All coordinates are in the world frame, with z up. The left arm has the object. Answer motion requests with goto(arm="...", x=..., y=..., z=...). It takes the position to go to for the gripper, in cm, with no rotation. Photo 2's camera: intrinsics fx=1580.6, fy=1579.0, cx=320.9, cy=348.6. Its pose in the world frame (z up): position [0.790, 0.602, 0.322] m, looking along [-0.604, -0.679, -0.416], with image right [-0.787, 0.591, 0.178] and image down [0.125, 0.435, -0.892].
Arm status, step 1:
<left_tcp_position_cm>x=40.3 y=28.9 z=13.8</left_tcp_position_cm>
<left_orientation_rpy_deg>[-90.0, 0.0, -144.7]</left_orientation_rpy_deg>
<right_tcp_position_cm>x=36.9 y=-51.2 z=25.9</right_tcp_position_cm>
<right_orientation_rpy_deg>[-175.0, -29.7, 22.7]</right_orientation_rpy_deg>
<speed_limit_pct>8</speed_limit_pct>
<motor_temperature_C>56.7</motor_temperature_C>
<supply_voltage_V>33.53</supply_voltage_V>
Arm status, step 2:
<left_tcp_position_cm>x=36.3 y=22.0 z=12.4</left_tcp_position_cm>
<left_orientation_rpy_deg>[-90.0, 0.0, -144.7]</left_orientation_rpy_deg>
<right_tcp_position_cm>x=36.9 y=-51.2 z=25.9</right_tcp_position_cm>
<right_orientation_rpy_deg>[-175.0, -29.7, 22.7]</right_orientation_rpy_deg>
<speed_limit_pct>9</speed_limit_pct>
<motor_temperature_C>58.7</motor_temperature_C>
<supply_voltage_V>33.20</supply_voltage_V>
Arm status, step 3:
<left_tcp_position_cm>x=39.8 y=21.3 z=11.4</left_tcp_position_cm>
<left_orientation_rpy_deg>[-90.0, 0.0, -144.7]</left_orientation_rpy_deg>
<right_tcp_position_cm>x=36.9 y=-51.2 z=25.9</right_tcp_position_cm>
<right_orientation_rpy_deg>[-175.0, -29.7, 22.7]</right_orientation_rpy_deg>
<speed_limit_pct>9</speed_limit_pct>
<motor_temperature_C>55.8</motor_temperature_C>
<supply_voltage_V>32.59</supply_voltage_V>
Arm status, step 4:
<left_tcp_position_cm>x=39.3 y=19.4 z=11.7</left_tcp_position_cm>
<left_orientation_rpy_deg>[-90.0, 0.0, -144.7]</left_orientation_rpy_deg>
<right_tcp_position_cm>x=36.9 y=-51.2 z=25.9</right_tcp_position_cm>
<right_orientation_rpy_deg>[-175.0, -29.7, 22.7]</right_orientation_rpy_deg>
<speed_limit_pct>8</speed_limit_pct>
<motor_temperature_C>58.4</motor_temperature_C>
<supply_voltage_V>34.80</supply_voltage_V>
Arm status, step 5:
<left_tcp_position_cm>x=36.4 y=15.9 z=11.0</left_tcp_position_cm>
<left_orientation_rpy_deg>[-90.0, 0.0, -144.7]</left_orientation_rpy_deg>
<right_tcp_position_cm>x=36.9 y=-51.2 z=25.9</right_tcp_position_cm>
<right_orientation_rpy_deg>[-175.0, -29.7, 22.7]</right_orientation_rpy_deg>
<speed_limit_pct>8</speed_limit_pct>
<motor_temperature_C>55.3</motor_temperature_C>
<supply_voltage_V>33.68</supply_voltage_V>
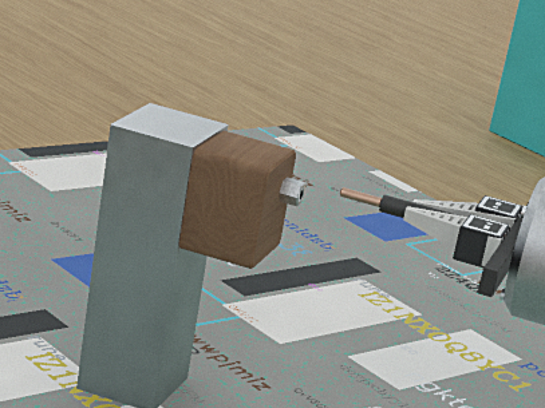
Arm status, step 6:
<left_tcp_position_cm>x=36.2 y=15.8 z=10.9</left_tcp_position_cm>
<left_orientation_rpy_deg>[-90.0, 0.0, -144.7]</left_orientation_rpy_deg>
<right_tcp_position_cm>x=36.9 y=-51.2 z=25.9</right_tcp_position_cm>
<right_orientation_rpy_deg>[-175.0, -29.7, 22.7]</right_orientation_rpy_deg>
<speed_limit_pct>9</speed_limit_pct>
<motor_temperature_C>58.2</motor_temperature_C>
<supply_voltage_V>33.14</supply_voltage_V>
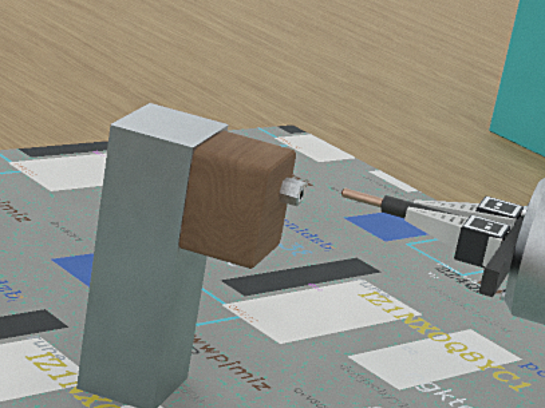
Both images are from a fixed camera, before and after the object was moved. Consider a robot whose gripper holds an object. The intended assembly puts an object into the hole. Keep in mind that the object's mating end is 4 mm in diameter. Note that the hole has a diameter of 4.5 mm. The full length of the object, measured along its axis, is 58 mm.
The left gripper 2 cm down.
goto(arm="left", x=36.2, y=15.8, z=8.9)
